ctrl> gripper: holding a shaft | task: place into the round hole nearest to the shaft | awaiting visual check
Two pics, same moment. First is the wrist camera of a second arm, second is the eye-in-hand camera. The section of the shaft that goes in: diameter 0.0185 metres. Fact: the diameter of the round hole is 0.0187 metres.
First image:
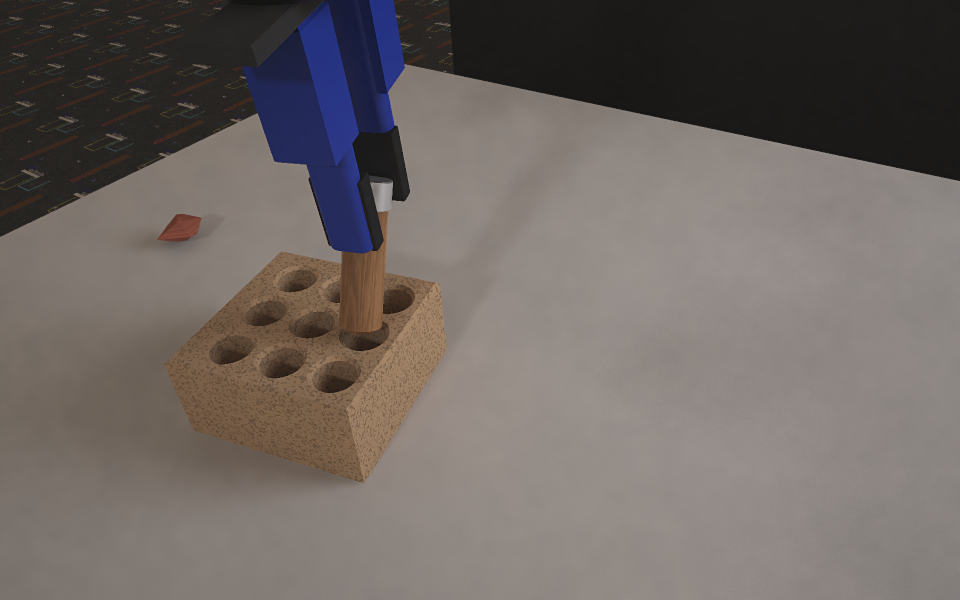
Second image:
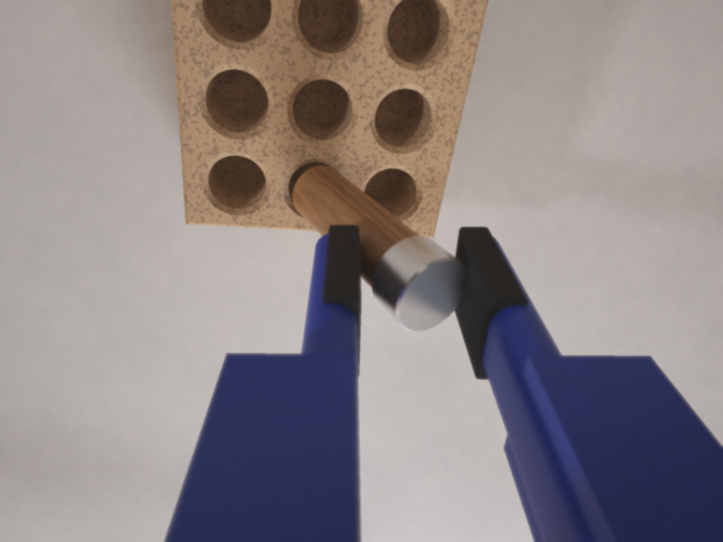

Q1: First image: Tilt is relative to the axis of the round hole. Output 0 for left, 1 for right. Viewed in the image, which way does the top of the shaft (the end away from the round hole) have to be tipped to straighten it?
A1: 0

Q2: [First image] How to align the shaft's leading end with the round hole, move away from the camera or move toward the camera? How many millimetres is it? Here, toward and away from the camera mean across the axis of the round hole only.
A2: Toward, 0.5 mm

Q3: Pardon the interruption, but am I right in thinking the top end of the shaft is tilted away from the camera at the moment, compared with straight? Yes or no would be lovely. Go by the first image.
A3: Yes

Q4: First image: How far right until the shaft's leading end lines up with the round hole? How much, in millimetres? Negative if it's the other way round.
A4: 1.2

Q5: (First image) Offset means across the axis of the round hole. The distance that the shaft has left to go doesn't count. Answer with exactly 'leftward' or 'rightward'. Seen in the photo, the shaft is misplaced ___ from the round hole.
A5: leftward
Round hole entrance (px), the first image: (364, 333)
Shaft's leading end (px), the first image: (360, 328)
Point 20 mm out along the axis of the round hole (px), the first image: (357, 298)
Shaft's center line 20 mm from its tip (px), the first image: (362, 284)
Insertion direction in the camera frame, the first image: [0.05, 0.78, 0.62]
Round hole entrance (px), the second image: (316, 190)
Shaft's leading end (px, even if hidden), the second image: (316, 190)
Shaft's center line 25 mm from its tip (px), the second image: (352, 222)
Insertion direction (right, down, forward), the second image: [-0.13, -0.53, 0.84]
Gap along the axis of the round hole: 2.9 mm
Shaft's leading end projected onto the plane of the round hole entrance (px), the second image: (315, 186)
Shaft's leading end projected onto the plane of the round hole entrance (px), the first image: (361, 333)
